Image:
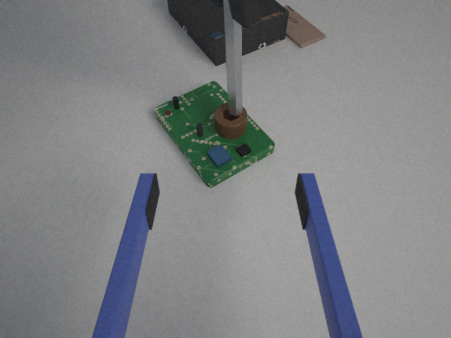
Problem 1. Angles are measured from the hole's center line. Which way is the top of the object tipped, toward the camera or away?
away
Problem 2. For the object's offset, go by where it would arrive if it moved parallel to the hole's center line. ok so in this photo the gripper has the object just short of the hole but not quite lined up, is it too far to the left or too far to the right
too far to the right
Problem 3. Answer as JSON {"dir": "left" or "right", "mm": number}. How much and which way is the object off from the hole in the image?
{"dir": "right", "mm": 2}
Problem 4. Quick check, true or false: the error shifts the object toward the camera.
False
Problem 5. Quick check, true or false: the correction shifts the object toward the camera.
True
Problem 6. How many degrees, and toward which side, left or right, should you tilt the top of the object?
2 degrees, right
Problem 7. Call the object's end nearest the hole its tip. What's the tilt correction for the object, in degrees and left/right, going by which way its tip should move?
2° left
